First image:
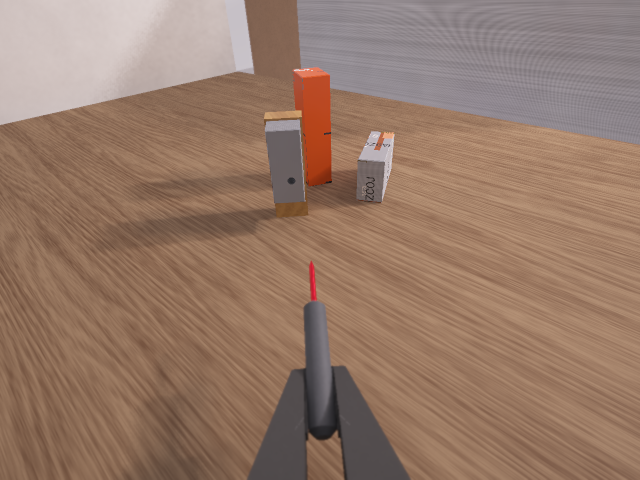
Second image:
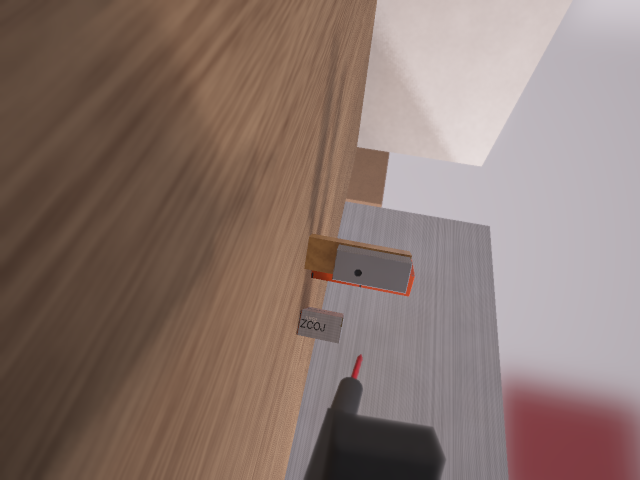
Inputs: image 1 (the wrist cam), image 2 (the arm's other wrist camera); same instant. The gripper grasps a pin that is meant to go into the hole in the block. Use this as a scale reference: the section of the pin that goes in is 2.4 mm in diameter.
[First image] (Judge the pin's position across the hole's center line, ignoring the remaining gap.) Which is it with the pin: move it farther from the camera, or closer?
Move it farther from the camera, 6 mm.
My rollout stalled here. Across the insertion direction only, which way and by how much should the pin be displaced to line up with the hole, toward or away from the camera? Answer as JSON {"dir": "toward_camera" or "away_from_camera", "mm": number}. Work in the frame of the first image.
{"dir": "away_from_camera", "mm": 6}
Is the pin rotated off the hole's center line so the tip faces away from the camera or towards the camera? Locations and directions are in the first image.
towards
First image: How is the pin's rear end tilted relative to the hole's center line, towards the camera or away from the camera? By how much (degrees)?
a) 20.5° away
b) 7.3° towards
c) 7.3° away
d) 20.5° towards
c
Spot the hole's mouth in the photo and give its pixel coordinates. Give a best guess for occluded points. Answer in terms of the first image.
[291, 180]
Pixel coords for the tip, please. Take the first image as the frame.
[311, 260]
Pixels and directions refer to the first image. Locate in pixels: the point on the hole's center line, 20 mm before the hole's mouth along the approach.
[291, 196]
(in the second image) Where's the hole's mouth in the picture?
[358, 272]
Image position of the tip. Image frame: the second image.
[361, 354]
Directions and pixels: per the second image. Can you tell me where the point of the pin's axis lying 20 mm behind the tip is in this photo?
[353, 380]
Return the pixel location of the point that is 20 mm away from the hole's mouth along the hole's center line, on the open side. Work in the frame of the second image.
[357, 282]
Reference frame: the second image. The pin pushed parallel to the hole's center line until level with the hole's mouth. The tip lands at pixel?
[363, 287]
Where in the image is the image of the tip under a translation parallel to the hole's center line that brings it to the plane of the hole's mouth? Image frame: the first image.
[305, 172]
